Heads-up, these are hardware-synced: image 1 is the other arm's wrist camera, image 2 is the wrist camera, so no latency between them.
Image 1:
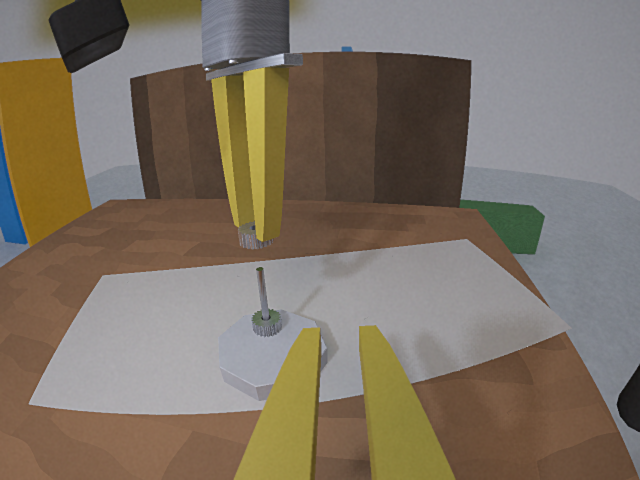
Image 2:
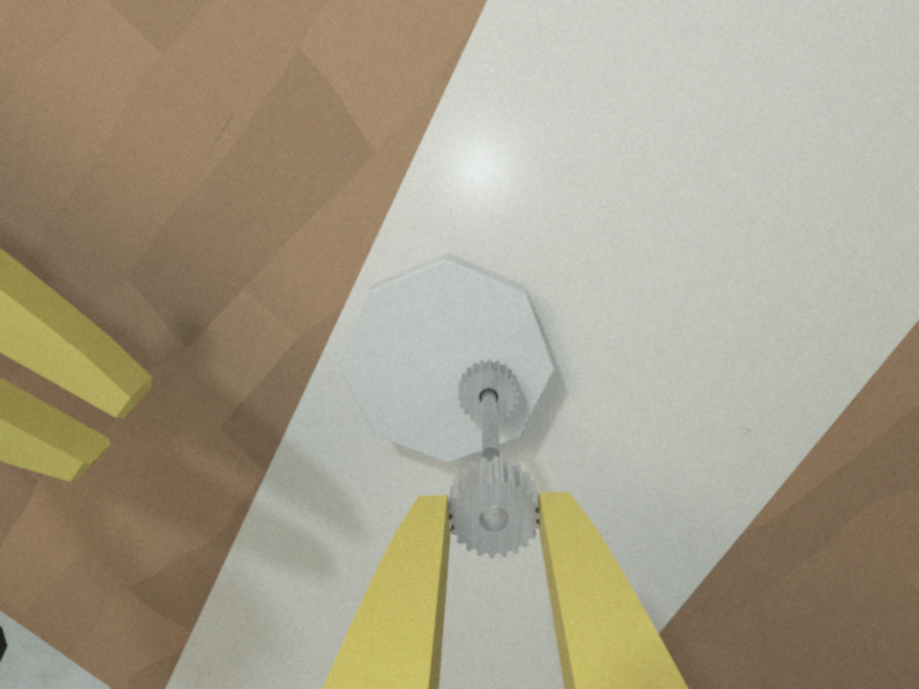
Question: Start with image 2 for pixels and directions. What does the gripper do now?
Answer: It's lined up and straight, so push it straight on.
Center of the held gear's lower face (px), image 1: (256, 241)
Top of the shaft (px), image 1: (259, 269)
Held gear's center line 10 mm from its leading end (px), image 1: (255, 228)
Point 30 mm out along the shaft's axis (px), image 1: (255, 230)
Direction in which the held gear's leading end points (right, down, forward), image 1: [0.02, 0.90, 0.44]
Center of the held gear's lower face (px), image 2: (493, 495)
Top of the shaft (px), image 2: (490, 455)
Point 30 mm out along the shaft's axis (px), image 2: (493, 514)
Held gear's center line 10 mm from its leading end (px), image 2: (494, 517)
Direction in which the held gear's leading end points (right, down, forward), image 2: [0.04, -0.30, 0.95]
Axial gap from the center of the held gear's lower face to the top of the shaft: 21.5 mm
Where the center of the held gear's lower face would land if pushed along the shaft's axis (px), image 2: (491, 455)
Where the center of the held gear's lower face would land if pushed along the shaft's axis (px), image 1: (259, 268)
